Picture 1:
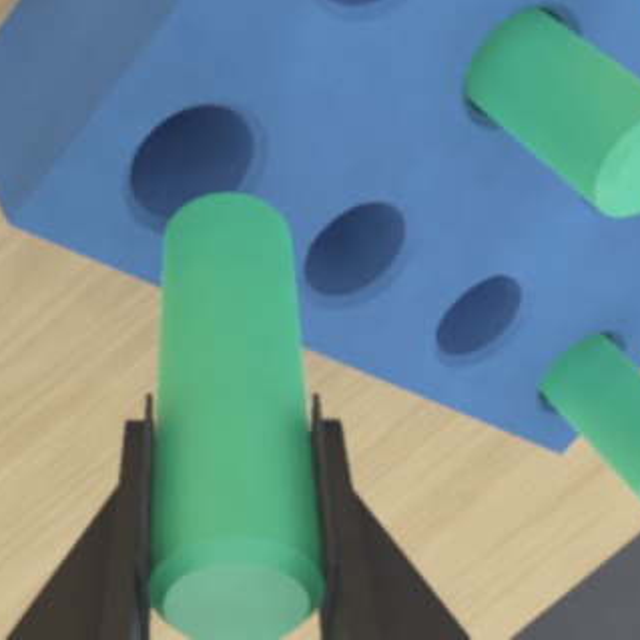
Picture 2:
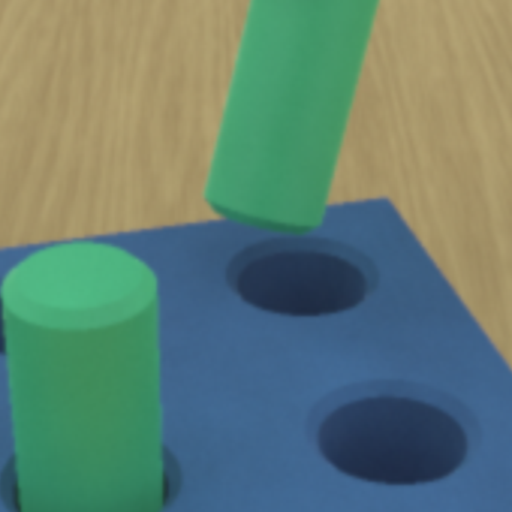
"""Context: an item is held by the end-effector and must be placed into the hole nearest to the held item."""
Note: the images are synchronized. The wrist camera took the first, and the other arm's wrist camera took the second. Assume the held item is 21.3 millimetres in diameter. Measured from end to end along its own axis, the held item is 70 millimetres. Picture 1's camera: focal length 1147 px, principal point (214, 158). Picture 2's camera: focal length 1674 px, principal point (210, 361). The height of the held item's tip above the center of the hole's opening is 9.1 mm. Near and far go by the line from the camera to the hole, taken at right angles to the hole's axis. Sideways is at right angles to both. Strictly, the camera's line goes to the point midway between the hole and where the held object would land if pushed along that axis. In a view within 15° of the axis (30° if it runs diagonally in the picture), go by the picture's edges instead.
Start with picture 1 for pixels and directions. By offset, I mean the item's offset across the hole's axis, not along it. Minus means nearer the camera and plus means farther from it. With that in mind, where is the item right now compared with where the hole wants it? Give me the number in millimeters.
+7.8 mm
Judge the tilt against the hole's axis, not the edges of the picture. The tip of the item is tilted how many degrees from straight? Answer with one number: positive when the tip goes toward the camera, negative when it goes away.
-13°
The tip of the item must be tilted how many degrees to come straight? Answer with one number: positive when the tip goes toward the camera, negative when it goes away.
+13°
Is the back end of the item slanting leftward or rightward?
It slants leftward.
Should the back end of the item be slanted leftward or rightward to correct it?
It should be slanted rightward.
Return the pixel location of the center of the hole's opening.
(197, 169)
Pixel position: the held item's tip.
(227, 236)
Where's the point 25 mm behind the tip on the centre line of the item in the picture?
(229, 341)
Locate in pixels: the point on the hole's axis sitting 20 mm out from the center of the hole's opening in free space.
(250, 239)
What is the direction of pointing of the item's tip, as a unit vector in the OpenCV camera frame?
[-0.01, -0.58, 0.82]
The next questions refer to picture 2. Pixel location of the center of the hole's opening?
(302, 274)
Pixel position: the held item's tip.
(259, 220)
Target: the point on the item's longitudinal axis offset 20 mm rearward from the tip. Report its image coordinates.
(287, 108)
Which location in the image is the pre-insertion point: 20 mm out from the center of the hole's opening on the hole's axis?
(305, 174)
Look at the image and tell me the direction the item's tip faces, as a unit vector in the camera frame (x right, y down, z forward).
[-0.24, 0.94, 0.23]
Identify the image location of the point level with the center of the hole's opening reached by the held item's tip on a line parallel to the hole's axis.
(258, 264)
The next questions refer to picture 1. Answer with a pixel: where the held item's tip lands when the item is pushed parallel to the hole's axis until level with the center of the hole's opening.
(204, 205)
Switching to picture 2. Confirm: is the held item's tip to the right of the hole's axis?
no
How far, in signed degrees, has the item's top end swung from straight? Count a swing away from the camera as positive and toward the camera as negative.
+21°
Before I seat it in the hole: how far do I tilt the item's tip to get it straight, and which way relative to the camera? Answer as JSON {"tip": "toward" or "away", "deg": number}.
{"tip": "away", "deg": 21}
